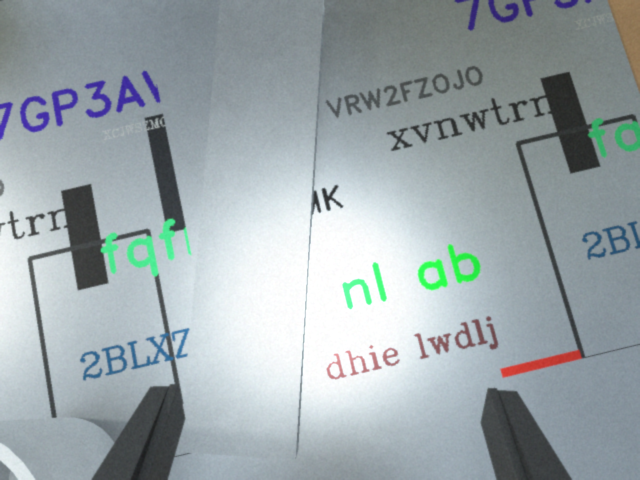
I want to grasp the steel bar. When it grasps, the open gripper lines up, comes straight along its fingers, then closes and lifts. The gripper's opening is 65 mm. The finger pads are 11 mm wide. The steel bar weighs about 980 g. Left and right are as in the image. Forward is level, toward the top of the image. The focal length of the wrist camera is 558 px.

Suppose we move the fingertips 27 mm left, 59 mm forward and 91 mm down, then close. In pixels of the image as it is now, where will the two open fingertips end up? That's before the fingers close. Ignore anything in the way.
(181, 216) and (346, 217)

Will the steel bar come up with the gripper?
Yes
